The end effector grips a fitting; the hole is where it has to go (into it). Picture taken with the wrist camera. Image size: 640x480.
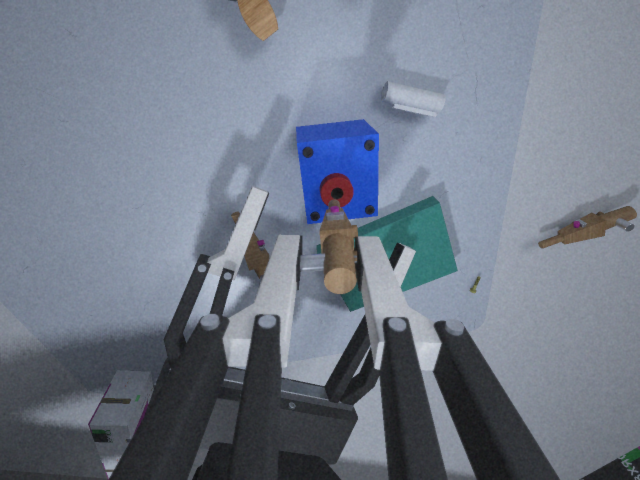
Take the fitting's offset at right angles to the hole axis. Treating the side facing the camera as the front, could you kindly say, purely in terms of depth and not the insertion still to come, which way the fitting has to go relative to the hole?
Toward the front
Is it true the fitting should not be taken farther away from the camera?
Yes
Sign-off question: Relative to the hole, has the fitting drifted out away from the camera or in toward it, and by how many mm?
Out away from the camera, 1.7 mm
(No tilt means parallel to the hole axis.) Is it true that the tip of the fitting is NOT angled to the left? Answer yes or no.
yes
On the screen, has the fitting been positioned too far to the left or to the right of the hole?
It has been positioned too far to the left.
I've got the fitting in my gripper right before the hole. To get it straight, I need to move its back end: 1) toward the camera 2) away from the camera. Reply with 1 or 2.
2
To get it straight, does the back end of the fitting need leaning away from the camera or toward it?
Away from the camera
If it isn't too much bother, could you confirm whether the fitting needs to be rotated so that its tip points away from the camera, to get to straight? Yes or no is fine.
No
